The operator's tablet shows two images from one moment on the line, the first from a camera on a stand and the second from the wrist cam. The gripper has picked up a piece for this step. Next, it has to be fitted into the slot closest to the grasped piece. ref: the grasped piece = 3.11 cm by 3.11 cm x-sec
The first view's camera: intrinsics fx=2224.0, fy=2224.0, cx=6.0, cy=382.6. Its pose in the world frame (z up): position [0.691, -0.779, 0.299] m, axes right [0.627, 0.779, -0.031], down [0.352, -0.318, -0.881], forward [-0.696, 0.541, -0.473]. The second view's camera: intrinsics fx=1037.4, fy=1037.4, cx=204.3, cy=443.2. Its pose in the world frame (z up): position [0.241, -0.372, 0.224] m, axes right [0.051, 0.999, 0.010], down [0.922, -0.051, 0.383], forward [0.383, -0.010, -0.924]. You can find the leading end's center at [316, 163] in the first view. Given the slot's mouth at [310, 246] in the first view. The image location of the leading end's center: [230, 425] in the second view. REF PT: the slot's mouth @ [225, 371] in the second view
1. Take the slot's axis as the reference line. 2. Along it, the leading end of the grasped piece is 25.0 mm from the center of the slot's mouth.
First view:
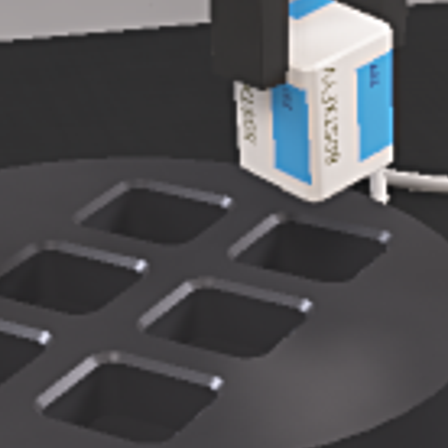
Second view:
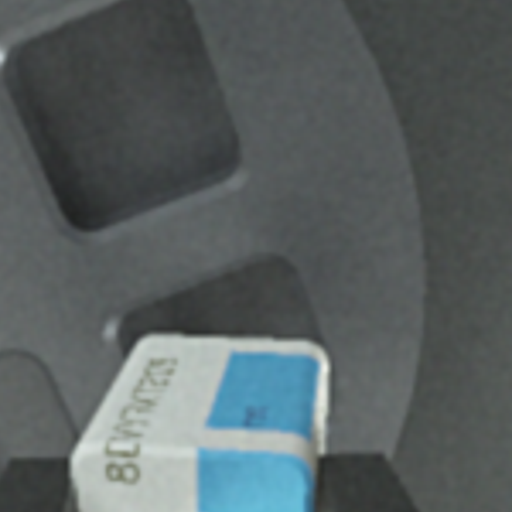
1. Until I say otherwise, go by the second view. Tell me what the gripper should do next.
Tilt the piece's rear end 9.4 deg right and 2.9 deg to the near side, pivoting on its leading end. Turn it 20.5 deg counterclockwise, as seen from its rear end. Then slide it straight in.
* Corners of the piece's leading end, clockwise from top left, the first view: [240, 165], [318, 124], [393, 160], [314, 204]
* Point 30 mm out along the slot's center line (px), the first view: [314, 145]
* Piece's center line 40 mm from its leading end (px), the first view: [310, 31]
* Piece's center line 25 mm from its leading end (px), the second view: [208, 498]
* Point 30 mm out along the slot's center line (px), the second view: [231, 431]
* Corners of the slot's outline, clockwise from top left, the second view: [106, 321], [281, 254], [340, 419], [175, 479]
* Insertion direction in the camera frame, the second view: [-0.01, -0.38, 0.92]
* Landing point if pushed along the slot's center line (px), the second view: [225, 376]
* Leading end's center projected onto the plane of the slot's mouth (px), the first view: [313, 247]
